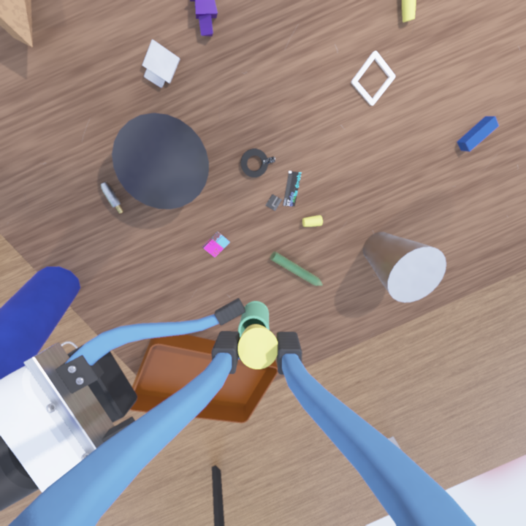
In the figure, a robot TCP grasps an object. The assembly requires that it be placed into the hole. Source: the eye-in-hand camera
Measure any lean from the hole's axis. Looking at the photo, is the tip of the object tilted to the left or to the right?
To the left.

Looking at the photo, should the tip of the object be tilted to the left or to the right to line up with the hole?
To the right.

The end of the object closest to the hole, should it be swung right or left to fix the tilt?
It should be swung right.

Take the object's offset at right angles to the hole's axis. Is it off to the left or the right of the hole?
right

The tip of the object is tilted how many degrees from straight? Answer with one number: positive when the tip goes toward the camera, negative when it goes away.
-14.8°

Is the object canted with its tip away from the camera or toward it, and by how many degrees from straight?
Tip away from the camera, 14.8°

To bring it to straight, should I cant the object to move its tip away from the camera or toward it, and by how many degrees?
Tip toward the camera, 14.8°

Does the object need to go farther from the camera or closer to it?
Farther from the camera, by 8.1 mm.

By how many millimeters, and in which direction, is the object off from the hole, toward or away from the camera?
8.1 mm toward the camera
